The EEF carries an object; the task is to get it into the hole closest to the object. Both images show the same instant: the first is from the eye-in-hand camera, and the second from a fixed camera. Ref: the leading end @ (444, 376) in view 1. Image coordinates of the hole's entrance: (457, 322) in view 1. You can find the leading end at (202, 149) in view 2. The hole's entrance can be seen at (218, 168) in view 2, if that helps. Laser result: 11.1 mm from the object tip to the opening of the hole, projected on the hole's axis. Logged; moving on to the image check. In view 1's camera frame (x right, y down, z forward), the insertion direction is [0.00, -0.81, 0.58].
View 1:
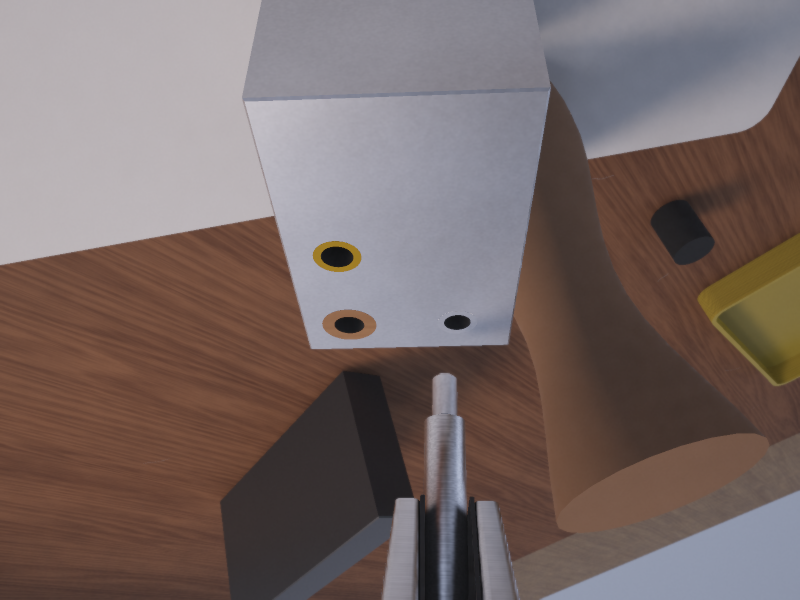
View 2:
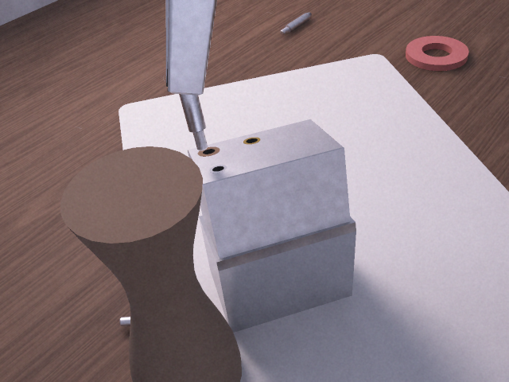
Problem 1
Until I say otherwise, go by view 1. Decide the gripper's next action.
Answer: Swing the object's back end 2° right, pivoting on its leading end. Move the object 3 mm right and 5 mm closer to the camera. Then push it straight in.
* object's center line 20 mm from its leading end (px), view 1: (445, 462)
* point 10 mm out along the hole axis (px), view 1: (459, 360)
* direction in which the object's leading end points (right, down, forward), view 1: [0.03, -0.83, 0.55]
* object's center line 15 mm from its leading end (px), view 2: (195, 121)
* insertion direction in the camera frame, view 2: [0.15, 0.87, 0.47]
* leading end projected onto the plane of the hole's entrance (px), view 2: (207, 169)
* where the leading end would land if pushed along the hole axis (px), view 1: (442, 335)
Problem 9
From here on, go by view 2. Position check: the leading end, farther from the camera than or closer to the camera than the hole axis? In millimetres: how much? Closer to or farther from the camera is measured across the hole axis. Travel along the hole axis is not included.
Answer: 3 mm farther
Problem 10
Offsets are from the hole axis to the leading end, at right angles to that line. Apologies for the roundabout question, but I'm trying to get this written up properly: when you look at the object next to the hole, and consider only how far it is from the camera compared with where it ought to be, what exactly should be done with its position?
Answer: Move it closer to the camera
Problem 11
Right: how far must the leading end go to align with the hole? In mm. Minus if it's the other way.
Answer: +6
